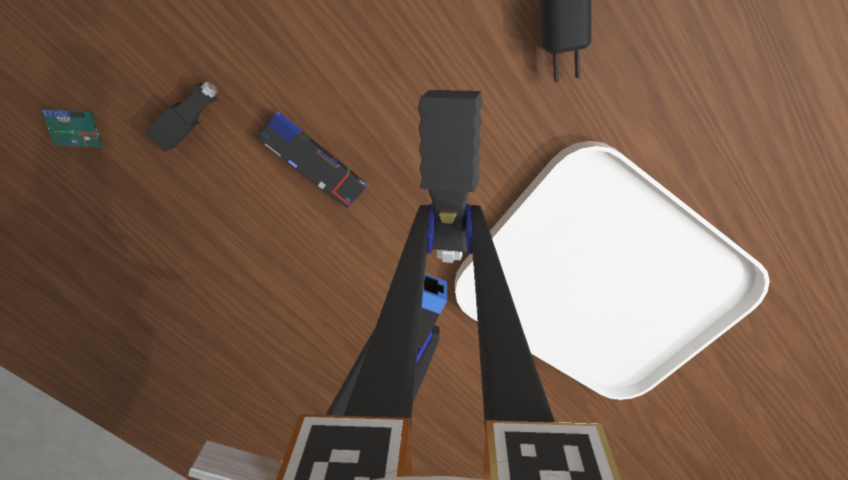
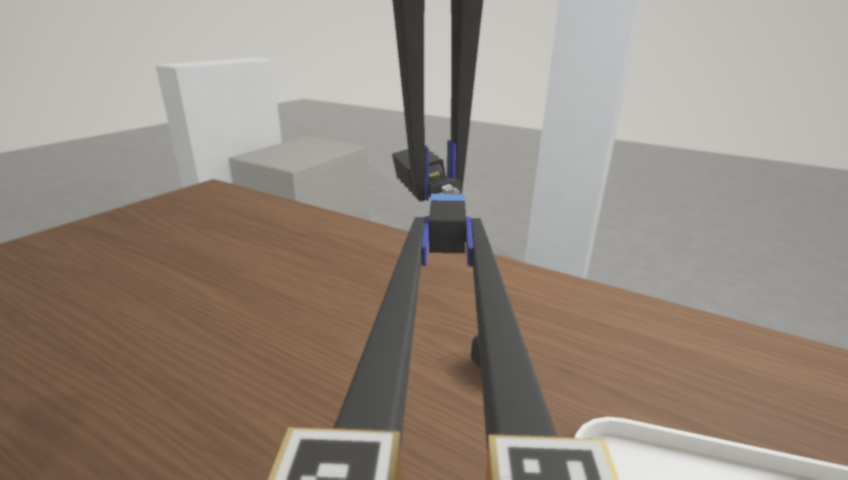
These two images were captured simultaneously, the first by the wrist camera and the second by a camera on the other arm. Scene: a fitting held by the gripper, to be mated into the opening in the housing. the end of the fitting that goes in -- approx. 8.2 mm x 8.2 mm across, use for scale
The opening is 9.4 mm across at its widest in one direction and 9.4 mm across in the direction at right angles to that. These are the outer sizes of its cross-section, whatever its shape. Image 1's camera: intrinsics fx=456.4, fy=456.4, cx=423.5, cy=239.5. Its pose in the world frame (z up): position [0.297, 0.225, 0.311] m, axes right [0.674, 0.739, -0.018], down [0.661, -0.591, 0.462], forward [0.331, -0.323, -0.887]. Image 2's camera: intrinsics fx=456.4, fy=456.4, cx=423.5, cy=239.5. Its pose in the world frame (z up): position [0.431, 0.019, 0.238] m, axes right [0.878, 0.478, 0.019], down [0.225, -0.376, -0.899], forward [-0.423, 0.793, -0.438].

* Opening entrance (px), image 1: (431, 285)
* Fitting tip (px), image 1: (449, 256)
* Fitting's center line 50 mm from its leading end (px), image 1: (451, 111)
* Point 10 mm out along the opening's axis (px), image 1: (442, 263)
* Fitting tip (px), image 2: (451, 198)
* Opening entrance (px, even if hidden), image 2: (447, 209)
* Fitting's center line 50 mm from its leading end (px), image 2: (411, 163)
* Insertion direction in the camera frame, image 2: [-0.05, 0.45, -0.89]
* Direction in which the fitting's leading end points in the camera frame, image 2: [0.34, 0.42, -0.84]
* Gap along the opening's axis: 13 mm
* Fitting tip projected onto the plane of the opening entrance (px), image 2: (451, 211)
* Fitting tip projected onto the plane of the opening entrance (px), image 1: (435, 285)
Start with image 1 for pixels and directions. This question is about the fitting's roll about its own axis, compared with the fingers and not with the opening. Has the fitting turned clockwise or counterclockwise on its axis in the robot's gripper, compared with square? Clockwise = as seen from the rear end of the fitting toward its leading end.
Clockwise
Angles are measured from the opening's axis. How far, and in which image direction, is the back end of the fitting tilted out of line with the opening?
22° to the left
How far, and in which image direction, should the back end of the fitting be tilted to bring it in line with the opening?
22° to the right
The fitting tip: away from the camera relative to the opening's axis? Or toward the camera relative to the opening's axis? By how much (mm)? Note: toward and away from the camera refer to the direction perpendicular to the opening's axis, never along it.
Away, 1 mm
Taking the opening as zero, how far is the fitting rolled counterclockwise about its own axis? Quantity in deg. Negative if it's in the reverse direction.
-10
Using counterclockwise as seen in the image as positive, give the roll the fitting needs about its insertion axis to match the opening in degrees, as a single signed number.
10
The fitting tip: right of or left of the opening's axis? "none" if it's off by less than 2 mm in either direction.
none
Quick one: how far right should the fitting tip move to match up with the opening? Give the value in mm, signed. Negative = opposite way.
-1
